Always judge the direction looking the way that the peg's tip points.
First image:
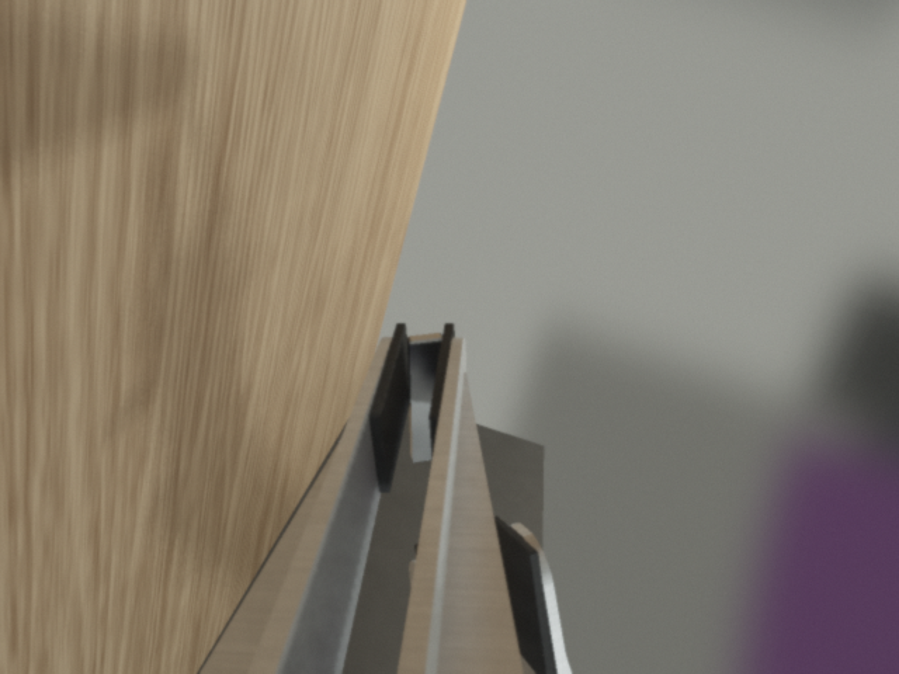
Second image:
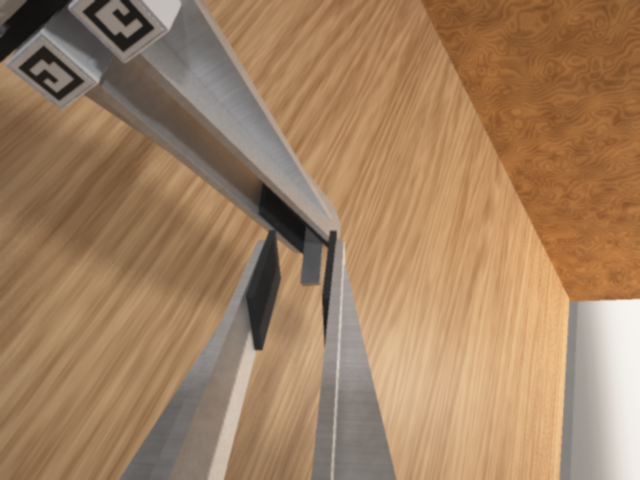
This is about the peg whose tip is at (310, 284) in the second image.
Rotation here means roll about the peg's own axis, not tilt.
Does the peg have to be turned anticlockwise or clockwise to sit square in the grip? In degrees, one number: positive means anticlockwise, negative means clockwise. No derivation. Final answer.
-18

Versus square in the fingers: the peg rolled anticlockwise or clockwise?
anticlockwise

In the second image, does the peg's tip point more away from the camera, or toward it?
toward
